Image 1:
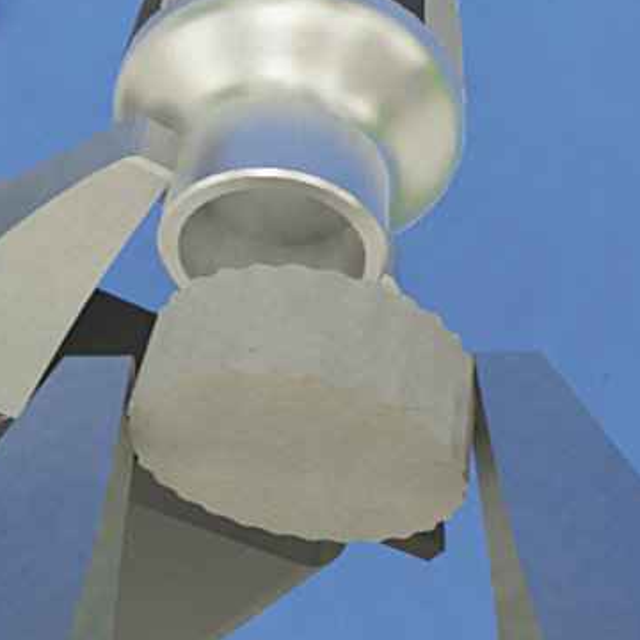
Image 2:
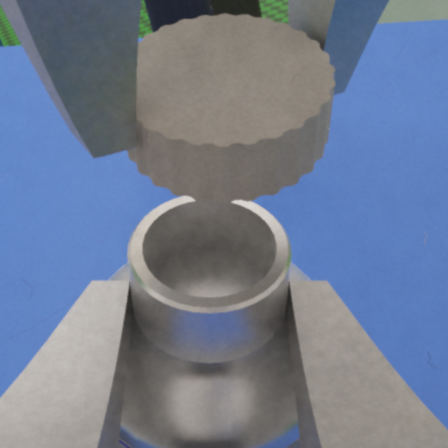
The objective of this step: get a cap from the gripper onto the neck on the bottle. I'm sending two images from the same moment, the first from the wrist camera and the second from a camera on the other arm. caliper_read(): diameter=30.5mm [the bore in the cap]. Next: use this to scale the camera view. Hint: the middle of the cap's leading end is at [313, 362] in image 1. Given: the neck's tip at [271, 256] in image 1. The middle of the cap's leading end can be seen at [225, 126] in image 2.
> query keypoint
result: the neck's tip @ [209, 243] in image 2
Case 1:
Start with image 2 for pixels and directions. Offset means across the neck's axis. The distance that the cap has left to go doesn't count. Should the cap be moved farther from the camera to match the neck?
No
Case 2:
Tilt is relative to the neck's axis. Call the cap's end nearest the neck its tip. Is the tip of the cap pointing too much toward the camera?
No
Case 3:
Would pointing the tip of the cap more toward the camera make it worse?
No
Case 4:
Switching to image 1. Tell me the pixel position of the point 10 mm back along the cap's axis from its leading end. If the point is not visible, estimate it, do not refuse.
[296, 448]
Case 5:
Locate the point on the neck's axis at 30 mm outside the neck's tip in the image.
[243, 470]
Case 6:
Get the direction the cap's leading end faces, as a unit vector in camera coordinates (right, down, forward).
[0.17, -0.69, 0.71]
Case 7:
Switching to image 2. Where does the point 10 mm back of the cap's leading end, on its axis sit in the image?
[224, 79]
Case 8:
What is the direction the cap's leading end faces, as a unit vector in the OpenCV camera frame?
[0.04, 0.75, 0.66]
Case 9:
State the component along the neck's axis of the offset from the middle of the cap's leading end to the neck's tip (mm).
20
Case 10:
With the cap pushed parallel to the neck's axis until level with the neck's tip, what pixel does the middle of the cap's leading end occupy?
[223, 213]
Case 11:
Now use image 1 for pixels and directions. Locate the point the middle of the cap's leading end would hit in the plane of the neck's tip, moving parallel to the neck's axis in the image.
[324, 229]
